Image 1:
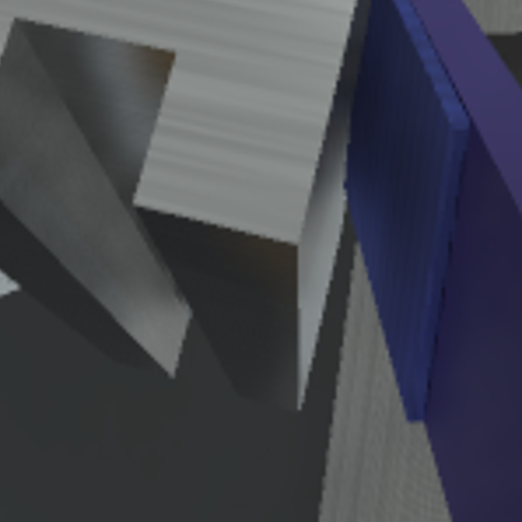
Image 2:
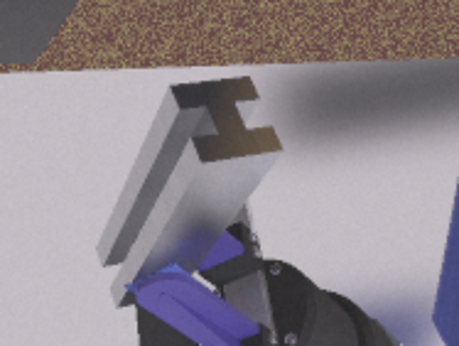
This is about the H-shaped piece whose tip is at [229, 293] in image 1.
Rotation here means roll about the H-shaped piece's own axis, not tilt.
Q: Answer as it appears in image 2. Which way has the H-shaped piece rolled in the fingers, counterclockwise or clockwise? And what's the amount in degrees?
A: counterclockwise, 16°

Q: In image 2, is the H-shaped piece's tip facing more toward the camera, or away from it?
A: toward
